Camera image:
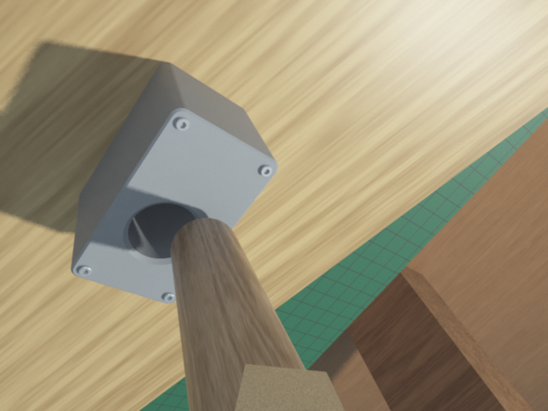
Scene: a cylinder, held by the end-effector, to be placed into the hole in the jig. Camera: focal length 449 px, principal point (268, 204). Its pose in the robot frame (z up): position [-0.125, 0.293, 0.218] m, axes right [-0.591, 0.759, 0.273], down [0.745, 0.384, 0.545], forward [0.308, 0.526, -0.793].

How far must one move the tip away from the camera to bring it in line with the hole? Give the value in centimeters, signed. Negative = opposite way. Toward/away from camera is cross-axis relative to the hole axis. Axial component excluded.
-0.32

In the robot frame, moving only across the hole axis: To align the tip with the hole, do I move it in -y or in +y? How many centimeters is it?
-y, 1.37 cm

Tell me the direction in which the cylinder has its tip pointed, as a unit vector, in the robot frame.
[0.22, 0.19, -0.96]

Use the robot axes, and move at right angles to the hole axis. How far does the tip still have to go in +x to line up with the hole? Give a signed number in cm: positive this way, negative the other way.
0.77

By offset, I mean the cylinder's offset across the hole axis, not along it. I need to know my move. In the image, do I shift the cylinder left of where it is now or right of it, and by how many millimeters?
Left of it, 15.4 mm

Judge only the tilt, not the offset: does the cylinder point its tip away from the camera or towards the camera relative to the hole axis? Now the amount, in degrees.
away, 17°

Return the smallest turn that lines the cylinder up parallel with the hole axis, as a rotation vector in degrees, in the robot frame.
[-11, 13, 0]
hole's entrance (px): (164, 234)
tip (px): (205, 250)
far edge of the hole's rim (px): (170, 260)
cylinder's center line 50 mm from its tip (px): (223, 309)
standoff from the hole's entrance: 1.20 cm
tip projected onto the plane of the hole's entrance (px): (200, 233)
